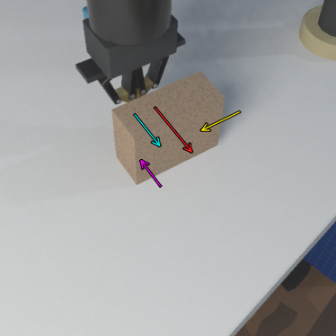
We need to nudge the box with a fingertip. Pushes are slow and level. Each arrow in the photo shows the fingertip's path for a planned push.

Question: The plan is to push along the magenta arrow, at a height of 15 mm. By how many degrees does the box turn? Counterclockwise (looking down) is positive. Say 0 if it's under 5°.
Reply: -19
